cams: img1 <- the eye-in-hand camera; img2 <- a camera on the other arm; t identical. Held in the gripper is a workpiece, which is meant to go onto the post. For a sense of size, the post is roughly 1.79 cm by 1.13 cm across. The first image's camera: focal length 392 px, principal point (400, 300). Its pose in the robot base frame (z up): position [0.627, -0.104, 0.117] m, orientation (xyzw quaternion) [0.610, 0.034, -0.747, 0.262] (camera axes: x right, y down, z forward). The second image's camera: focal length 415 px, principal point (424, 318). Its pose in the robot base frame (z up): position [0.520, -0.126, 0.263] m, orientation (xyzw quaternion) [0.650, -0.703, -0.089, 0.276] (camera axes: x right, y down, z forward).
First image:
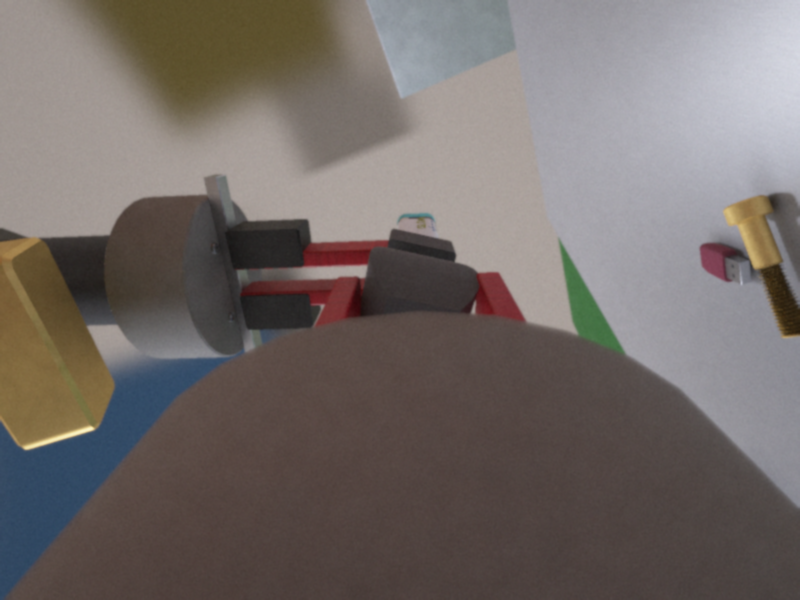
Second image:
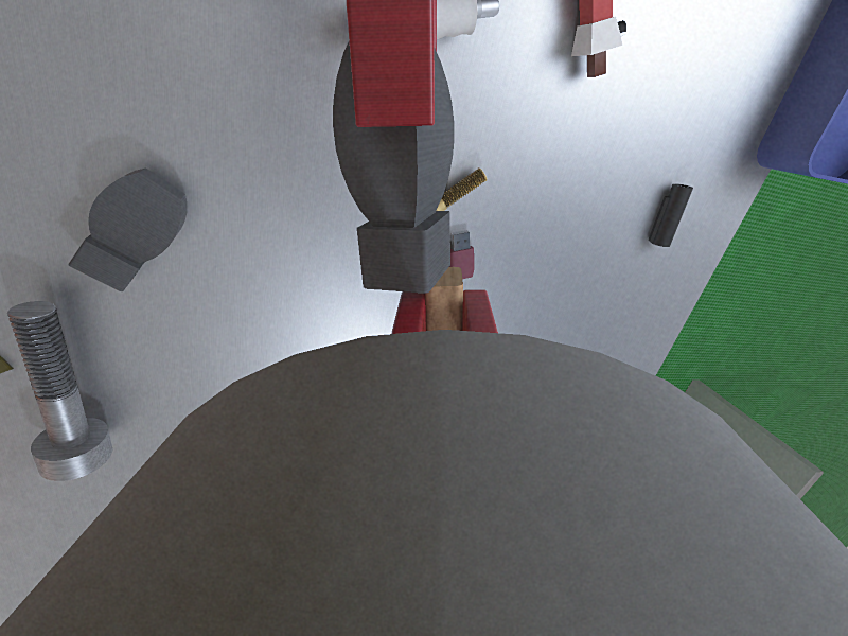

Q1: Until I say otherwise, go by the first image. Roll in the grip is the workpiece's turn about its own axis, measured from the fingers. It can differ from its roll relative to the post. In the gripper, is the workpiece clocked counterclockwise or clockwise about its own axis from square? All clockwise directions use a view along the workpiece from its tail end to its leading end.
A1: Clockwise
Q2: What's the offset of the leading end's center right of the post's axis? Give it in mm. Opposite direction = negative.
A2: -0.1
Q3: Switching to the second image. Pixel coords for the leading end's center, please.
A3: (409, 275)
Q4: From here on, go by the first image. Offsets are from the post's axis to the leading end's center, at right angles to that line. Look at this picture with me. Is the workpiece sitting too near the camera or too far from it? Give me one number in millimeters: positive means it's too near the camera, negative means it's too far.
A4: +10.5 mm
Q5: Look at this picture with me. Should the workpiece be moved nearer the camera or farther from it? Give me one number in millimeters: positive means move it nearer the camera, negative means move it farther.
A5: -10.5 mm
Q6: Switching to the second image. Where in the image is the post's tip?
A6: (443, 276)
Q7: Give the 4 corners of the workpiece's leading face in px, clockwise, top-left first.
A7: (361, 289), (394, 261), (451, 264), (428, 294)
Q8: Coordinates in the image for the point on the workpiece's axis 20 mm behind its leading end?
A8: (405, 210)
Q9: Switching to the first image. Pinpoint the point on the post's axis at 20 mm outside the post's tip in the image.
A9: (418, 297)
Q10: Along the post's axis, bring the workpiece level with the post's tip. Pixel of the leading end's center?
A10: (416, 256)
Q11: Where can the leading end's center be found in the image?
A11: (416, 256)
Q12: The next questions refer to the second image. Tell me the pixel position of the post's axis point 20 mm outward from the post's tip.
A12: (443, 210)
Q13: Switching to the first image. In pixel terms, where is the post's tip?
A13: (417, 279)
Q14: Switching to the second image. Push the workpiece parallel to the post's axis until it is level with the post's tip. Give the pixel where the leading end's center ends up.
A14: (409, 276)
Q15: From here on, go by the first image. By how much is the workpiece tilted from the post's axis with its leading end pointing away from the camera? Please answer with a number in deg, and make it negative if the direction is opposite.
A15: 1
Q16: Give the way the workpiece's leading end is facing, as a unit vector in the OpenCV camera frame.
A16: [0.03, -0.40, 0.92]
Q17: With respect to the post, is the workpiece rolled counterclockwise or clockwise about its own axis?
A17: Clockwise
